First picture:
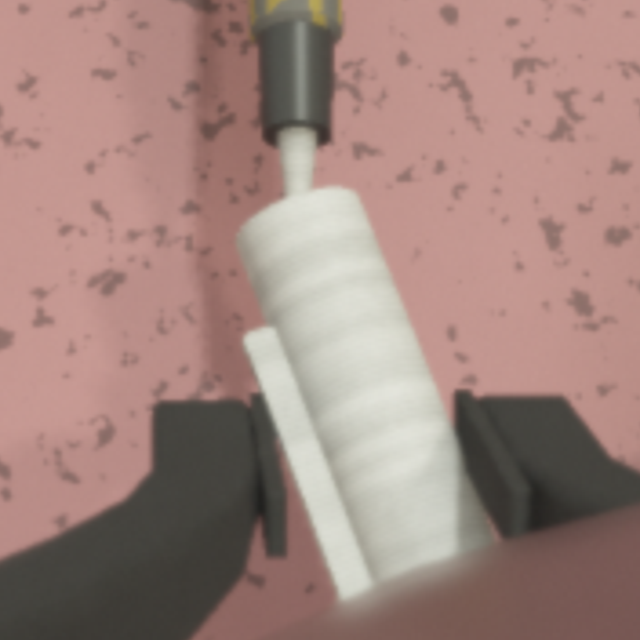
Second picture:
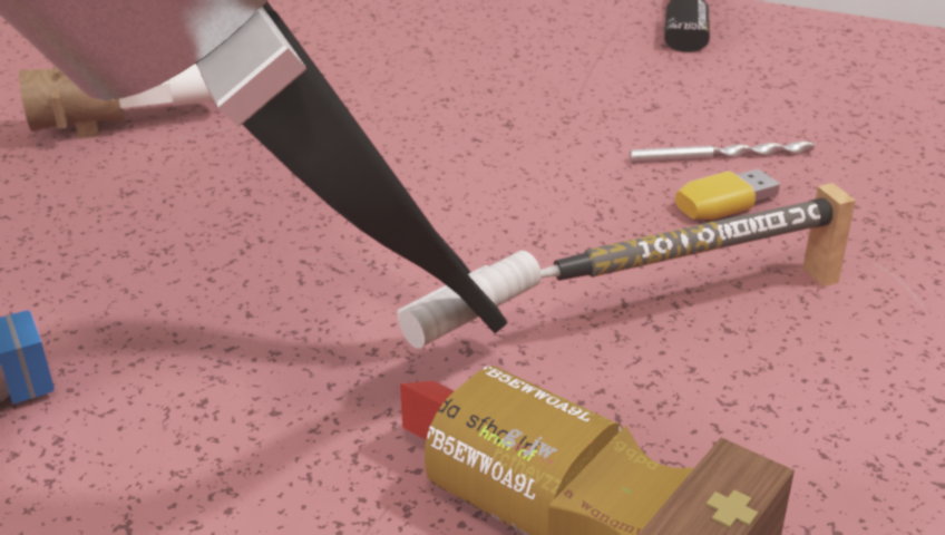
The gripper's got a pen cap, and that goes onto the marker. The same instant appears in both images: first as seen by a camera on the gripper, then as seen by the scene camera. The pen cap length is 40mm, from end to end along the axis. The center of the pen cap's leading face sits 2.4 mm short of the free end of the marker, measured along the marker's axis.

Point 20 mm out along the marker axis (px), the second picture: (467, 290)

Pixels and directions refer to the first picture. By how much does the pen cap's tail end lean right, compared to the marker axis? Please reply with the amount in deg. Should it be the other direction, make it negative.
20

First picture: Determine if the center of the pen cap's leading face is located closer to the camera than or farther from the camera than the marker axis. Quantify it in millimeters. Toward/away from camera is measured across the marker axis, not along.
3 mm closer

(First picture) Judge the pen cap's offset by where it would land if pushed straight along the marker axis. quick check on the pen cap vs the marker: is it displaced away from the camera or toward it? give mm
toward the camera, 3 mm
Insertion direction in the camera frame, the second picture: [0.94, -0.20, 0.29]
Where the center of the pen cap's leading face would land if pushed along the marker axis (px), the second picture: (536, 266)
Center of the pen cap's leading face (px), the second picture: (528, 268)
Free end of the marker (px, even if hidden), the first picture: (297, 203)
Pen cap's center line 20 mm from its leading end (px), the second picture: (472, 297)
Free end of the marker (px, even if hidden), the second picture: (537, 274)

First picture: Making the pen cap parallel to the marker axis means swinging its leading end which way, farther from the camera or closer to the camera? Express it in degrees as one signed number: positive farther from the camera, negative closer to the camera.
2

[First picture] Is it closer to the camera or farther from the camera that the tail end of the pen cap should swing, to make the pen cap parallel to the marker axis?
Closer
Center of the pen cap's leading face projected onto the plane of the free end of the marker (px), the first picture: (295, 190)
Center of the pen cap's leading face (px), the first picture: (295, 218)
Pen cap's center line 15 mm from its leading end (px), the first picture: (363, 389)
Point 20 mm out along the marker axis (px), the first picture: (299, 440)
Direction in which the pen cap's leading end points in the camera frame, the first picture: [-0.33, -0.92, 0.22]
